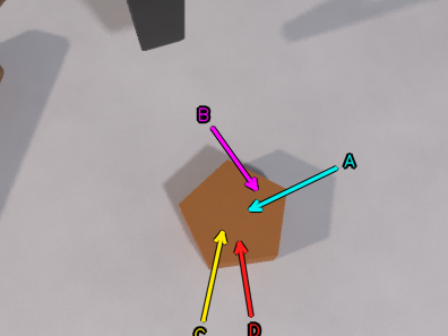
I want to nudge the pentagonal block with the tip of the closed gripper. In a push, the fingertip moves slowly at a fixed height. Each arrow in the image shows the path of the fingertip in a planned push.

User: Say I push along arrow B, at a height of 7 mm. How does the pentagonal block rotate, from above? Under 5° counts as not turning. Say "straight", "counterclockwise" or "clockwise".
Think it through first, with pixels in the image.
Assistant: The push goes from (212, 128) to (255, 188).
In the image, it goes mostly down.
The center of mass is at (235, 217).
The push's line passes right of the center of mass.
Pushing down, right of the center of mass, turns it clockwise.
Answer: clockwise
